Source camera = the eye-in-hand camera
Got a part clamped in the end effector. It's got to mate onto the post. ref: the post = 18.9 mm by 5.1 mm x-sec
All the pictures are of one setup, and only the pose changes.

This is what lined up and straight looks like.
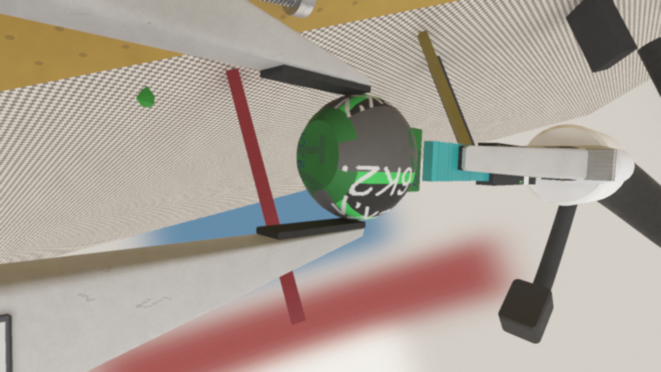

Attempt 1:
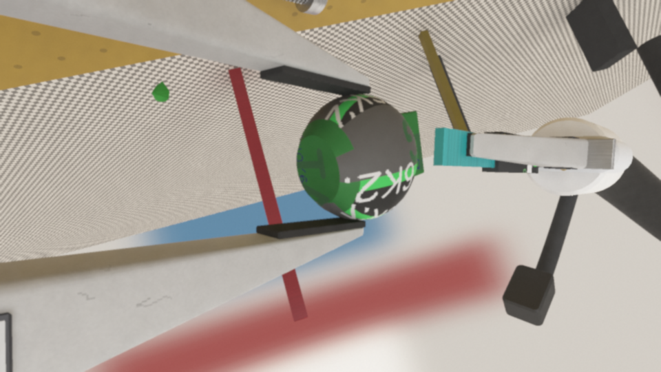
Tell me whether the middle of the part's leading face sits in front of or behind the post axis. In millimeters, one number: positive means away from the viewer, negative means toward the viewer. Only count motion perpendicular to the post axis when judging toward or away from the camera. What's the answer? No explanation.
-4
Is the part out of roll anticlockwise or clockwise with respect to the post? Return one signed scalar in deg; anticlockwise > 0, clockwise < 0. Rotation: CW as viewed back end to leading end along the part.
3
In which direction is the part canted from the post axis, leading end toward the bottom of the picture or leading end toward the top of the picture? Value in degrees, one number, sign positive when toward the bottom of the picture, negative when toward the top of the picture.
-13
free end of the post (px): (438, 146)
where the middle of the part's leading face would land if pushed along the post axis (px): (445, 146)
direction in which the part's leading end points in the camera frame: [0.71, -0.24, 0.66]
